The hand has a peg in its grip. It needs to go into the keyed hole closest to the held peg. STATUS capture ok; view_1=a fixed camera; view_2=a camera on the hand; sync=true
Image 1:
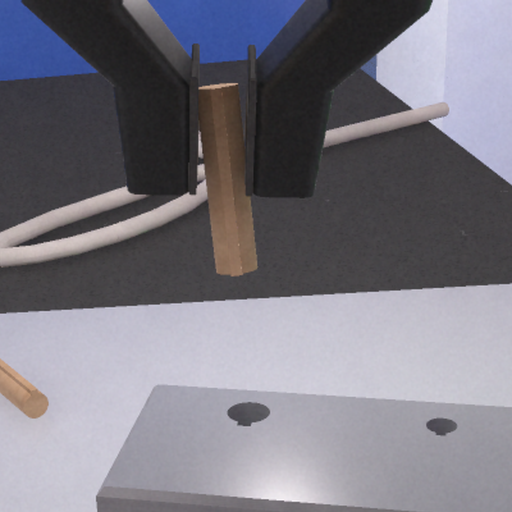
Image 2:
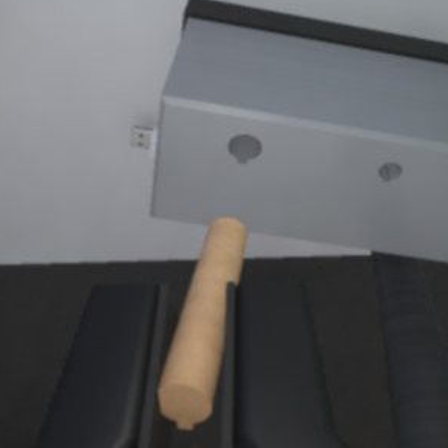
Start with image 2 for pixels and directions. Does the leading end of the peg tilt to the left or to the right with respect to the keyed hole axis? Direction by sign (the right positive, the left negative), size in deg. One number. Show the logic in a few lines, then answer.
Leading end at (227,233)
30 mm back along its center line: (183,401)
If it were straight, that would be at (206,426)
The difference has a component of 24.2 px to the left
At about 8.15 px/mm, that's 24.2 / 8.15 = 3.0 mm
Its back end leans asin(3.0 / 30) = 6° that way, so its leading end points to the right
Answer: 6
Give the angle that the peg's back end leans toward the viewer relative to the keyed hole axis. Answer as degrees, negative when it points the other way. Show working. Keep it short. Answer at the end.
If it were straight, the peg would be seen about 51° from end-on
It's seen about 42° from end-on
Its back end leans 51 - 42 = 9° toward the viewer, so its leading end points away from the viewer
Answer: 9
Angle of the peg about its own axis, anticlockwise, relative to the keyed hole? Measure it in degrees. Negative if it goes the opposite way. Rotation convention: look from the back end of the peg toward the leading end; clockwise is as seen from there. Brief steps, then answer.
Across its leading end, its midline runs from (208,232) to (247,235)
Matched to the keyed hole, that would run from (208,228) to (247,238)
So it's rolled about 11° anticlockwise
Answer: 11
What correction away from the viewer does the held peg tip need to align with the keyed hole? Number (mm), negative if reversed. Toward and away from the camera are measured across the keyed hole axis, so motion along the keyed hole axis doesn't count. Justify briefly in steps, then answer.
Image 2: leading end at (227,233), keyed hole at (245,147)
Image 1: leading end at (237,269), keyed hole at (248,412)
Let g be the gap along the axis, d the offset away from image 2's camera, and s the offset to the right in image 2
s ≈ -1.6 mm
In image 2 it looks 15.1 mm out along the axis: 0.66 g + 0.75 d + 0.01 s = 15.1
In image 1 it looks 24.1 mm out along the axis: 0.88 g - 0.48 d - 0.05 s = 24.1
Solving: g = 25.9 mm, d = -2.6 mm
Answer: 2.6
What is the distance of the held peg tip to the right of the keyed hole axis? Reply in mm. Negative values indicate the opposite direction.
-1.6
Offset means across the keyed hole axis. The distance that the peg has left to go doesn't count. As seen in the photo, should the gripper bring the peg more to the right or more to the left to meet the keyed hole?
It should bring it more to the right.
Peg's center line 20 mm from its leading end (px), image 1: (223,150)
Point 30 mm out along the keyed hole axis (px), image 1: (244,253)
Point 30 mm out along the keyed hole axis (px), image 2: (234,263)
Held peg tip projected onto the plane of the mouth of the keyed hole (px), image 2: (238,138)
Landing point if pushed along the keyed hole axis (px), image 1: (241,405)
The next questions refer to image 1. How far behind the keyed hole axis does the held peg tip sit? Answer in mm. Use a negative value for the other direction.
2.7
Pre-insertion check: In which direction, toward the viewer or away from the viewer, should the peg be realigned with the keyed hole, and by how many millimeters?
Toward the viewer, 2.7 mm
